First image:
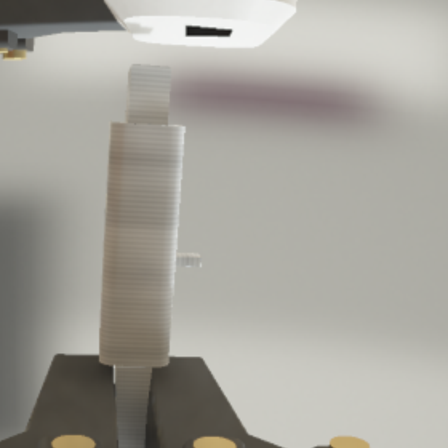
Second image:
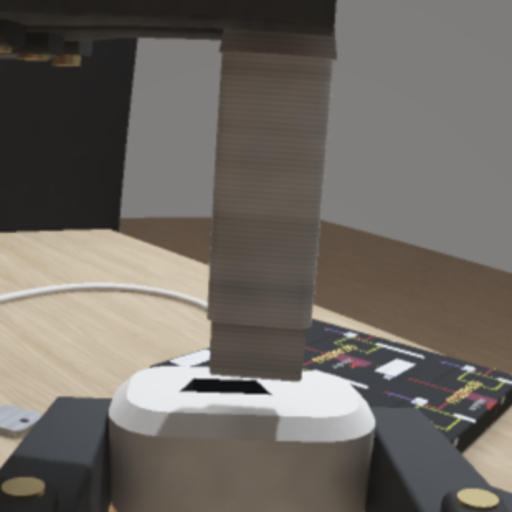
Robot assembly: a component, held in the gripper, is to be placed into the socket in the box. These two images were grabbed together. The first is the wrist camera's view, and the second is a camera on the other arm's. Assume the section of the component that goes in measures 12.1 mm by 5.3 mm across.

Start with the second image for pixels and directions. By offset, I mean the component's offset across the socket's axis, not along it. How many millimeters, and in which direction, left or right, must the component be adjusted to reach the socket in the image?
4.1 mm, left
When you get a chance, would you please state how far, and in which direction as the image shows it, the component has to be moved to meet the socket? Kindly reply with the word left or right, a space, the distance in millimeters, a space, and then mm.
left 4.1 mm
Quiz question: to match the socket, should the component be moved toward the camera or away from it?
Away from it
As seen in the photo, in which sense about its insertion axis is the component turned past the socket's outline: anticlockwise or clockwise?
clockwise
